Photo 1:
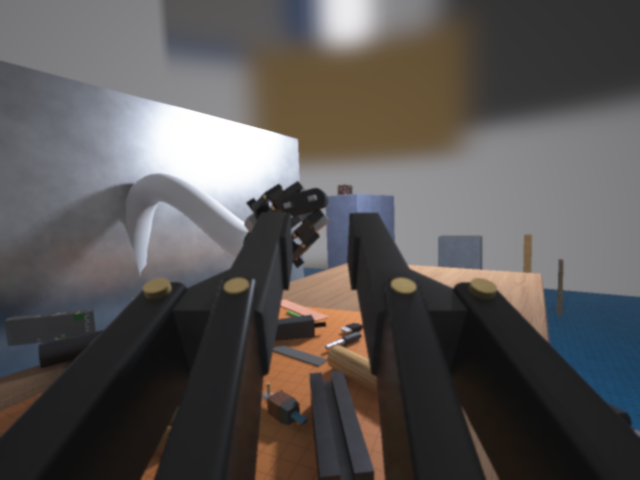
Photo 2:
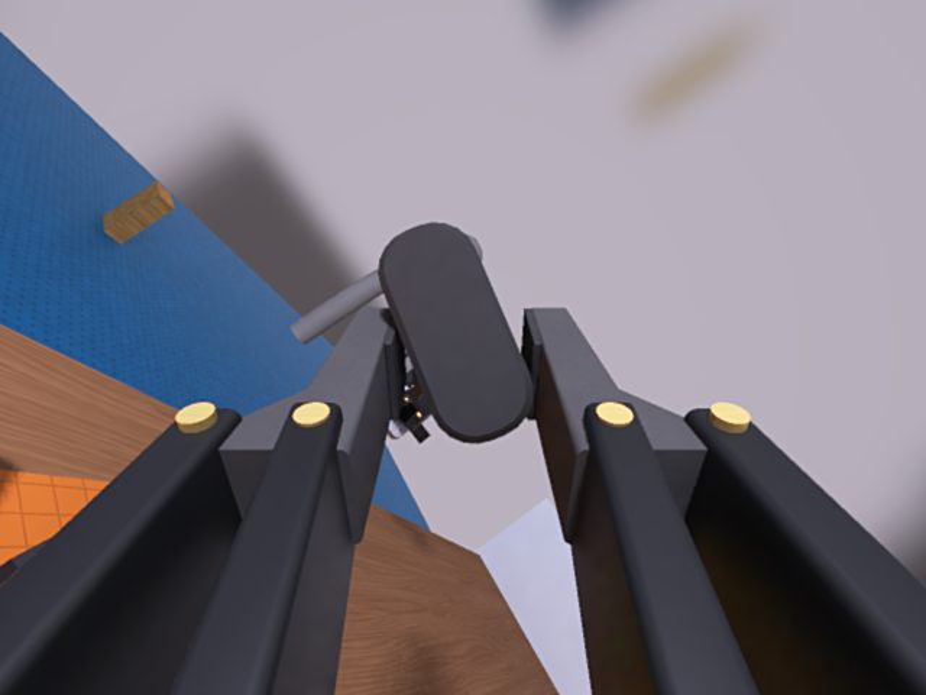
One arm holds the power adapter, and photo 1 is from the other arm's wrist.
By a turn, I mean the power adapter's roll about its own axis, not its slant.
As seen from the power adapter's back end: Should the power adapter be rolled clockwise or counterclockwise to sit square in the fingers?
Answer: Clockwise
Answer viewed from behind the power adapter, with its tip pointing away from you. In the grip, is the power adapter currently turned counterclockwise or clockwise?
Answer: Counterclockwise
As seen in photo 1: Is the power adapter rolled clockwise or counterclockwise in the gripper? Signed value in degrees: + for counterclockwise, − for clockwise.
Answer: -22
